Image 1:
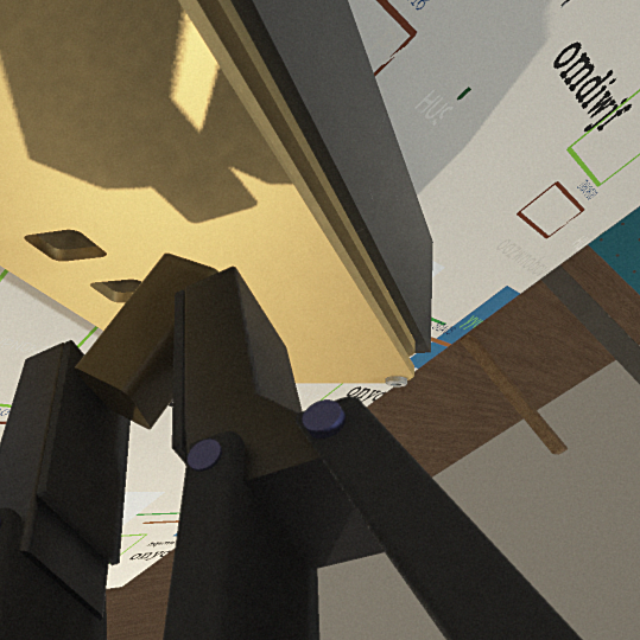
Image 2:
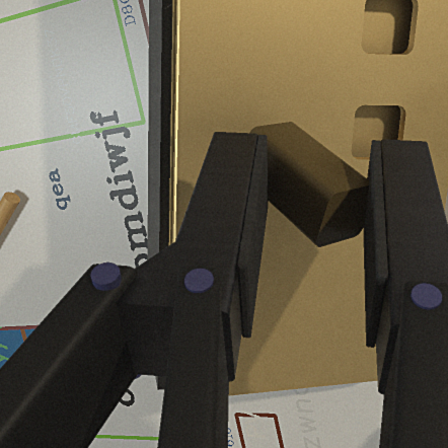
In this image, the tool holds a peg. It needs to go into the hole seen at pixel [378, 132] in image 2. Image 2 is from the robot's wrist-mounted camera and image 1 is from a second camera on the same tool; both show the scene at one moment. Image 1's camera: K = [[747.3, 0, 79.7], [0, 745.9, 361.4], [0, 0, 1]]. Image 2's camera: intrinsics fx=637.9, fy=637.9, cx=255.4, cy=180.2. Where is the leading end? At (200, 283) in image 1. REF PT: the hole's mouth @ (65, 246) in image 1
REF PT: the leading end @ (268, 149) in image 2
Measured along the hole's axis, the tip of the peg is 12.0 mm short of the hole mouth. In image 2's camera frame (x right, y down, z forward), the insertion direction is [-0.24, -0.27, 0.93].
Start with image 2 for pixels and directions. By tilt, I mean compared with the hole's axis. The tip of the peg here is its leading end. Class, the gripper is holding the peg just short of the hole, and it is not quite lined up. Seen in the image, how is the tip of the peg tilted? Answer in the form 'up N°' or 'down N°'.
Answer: up 19°
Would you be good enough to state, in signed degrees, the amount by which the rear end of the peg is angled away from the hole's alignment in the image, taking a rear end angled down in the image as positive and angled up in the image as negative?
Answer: +19°
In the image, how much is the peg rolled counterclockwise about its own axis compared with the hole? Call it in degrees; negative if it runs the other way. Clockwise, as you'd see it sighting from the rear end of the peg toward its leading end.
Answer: -1
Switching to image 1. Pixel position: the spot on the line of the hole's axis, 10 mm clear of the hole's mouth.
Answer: (59, 289)
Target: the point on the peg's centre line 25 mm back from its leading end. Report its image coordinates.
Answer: (121, 386)
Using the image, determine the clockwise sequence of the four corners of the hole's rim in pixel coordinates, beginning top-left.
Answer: (19, 236), (76, 228), (111, 256), (56, 262)
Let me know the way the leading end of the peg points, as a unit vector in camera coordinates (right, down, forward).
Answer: [0.60, -0.76, 0.25]
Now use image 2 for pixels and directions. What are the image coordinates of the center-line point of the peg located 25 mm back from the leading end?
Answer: (337, 208)
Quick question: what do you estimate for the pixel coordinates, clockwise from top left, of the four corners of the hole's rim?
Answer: (355, 105), (406, 105), (400, 159), (350, 159)
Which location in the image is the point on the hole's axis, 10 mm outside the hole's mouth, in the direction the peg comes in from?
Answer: (395, 140)
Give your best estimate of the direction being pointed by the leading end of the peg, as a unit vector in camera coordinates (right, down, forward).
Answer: [-0.57, -0.52, 0.64]
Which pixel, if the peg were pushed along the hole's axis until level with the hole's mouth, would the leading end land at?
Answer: (255, 138)
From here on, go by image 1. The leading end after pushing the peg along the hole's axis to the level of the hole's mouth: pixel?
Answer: (206, 224)
